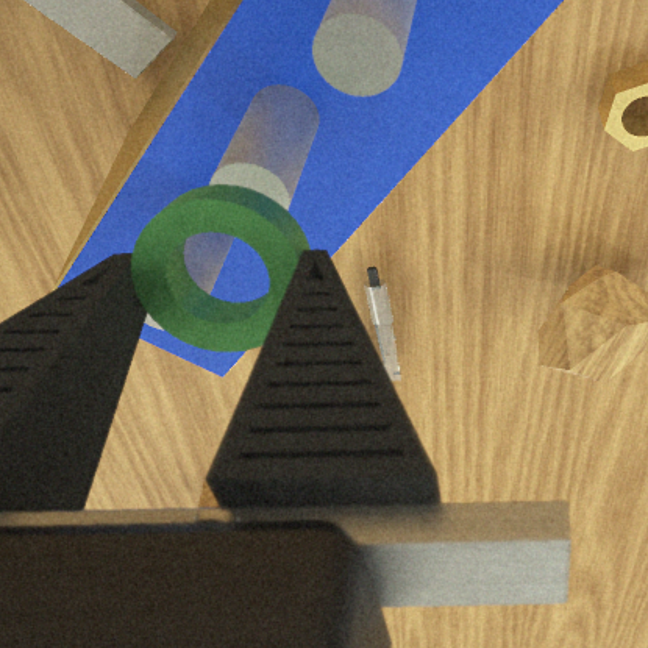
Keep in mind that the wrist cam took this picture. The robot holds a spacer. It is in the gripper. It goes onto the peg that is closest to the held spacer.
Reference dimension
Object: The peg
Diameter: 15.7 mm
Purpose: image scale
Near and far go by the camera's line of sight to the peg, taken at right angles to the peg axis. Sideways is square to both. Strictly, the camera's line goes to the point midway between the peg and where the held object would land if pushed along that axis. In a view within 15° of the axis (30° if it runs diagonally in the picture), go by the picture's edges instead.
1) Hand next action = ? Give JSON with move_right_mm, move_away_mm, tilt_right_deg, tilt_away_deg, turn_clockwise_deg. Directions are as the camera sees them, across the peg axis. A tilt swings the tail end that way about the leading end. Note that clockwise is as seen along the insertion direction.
{"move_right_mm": -1.7, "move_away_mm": -0.1, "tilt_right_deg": 7, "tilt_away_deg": 15, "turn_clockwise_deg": 0}

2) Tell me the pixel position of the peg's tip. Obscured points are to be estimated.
(249, 196)

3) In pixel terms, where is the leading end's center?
(232, 259)

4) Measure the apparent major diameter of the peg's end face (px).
83

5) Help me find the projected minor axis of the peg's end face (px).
61

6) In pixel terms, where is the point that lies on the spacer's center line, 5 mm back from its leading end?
(224, 270)

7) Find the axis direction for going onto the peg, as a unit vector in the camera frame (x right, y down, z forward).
[-0.01, -0.63, 0.77]

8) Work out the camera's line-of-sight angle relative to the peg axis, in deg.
38.9

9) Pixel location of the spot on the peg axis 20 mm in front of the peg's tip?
(221, 260)

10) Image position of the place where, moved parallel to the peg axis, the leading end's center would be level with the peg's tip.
(257, 199)

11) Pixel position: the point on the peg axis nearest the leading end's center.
(223, 255)
